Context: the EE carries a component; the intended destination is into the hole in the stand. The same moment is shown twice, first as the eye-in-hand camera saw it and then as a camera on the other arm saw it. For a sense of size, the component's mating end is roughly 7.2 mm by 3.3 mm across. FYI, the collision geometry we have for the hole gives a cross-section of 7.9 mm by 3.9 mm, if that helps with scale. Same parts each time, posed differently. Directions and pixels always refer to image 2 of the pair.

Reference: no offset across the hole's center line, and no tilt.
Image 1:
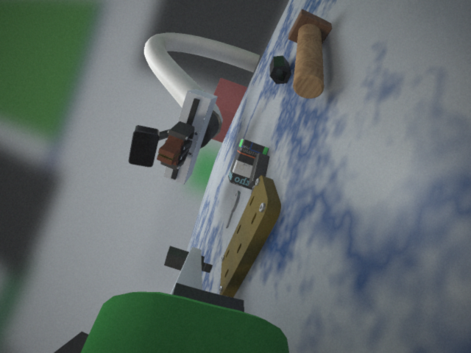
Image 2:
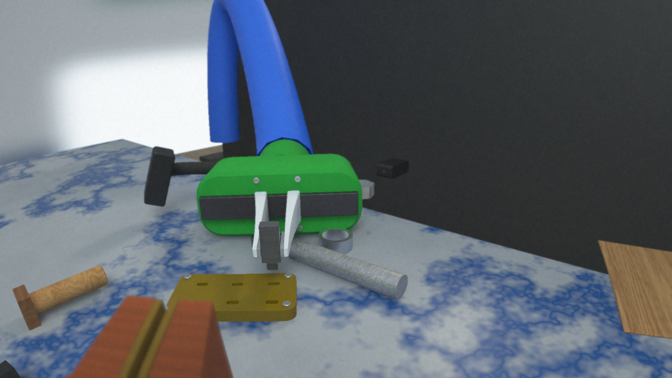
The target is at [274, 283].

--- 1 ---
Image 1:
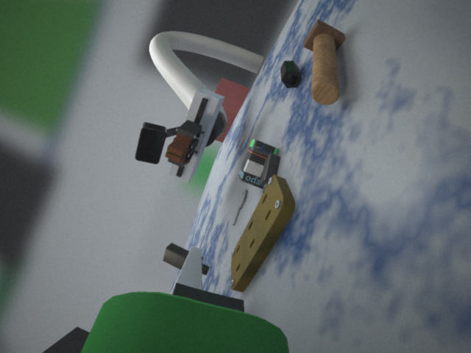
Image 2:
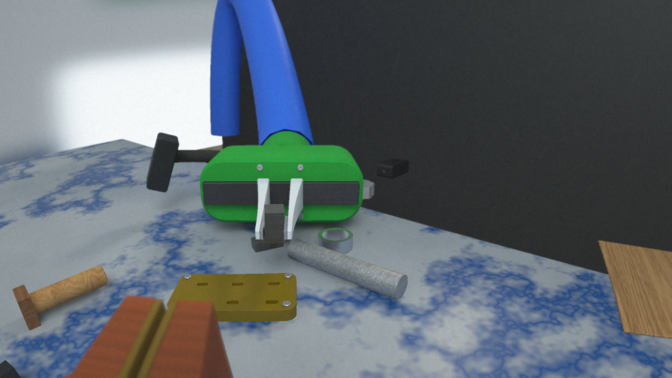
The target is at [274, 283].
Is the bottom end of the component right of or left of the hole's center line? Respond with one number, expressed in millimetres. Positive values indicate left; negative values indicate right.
-2.0
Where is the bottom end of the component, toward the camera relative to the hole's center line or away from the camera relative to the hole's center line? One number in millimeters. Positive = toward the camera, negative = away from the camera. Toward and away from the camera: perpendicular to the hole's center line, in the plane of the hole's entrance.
-11.7
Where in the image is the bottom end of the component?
[273, 246]
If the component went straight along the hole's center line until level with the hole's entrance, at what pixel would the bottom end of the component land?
[276, 274]
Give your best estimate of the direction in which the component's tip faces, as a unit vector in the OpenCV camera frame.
[-0.11, 0.83, 0.55]
